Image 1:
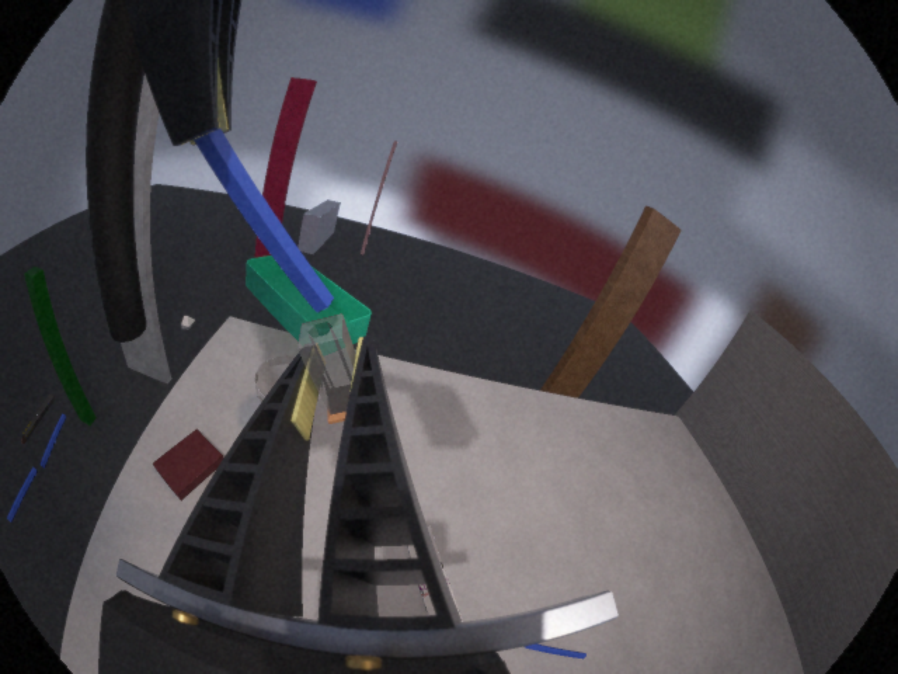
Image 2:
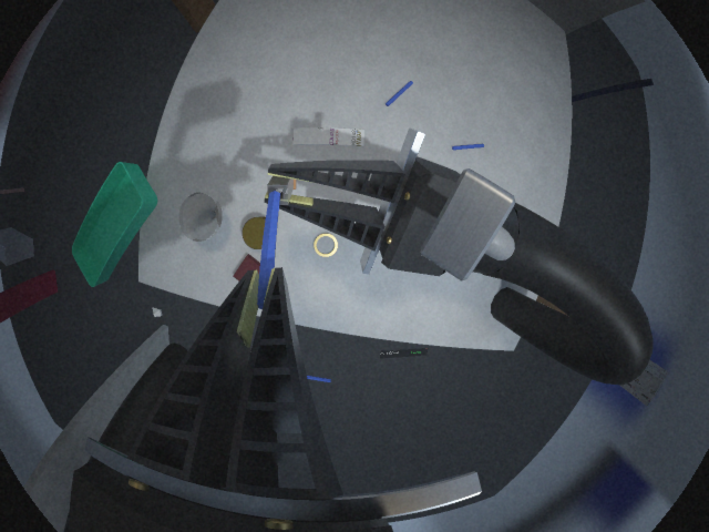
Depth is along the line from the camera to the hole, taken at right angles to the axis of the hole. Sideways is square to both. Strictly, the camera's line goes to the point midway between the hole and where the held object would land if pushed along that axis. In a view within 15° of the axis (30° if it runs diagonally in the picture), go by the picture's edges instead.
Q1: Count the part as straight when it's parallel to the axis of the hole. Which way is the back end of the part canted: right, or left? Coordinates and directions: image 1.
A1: It's canted left.
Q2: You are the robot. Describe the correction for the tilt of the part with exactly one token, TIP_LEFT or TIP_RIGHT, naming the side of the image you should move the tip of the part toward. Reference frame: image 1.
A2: TIP_LEFT
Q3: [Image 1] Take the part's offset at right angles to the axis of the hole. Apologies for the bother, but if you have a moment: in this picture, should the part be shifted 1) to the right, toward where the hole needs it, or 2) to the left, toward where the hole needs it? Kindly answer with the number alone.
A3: 2
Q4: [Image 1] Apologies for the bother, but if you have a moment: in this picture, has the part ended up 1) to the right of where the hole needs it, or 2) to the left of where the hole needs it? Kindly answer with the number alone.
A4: 1
